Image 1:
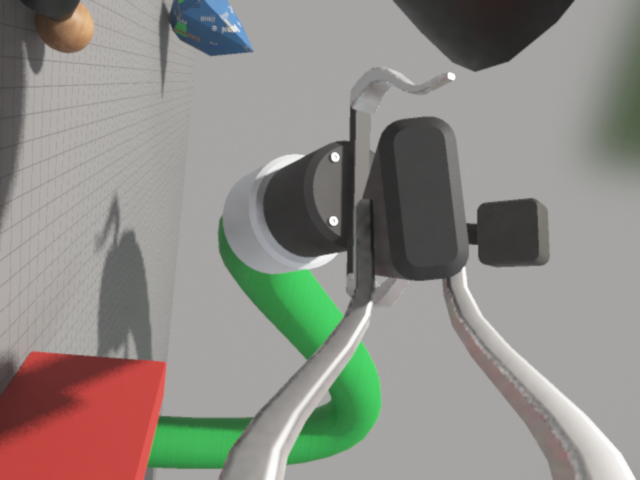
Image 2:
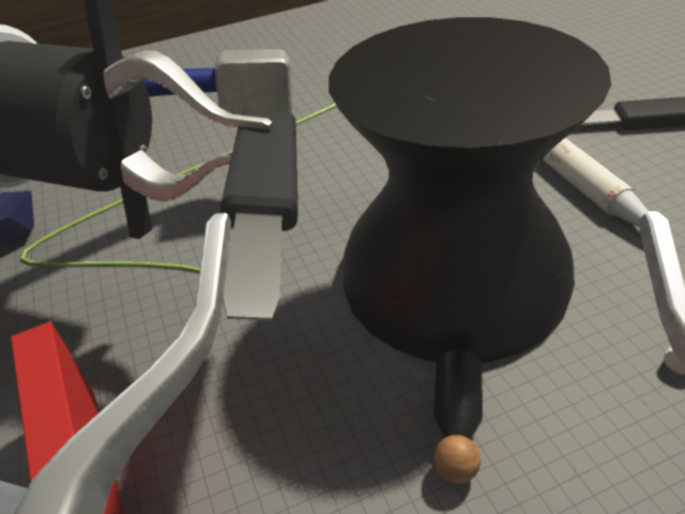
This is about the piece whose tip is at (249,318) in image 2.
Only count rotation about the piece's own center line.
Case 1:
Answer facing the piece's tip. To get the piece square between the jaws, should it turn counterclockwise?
Yes
